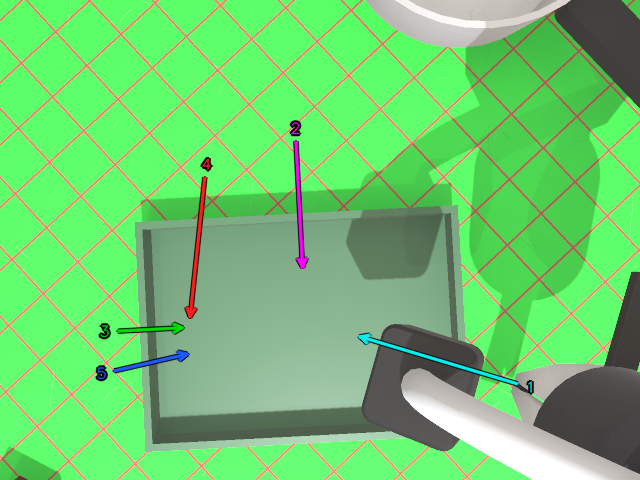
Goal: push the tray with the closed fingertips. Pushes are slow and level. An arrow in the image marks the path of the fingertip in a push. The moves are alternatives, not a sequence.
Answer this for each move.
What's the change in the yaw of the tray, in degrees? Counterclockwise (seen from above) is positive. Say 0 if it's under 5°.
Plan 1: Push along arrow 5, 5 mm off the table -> 0
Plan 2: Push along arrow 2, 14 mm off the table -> 0
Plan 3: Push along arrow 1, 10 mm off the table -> 0
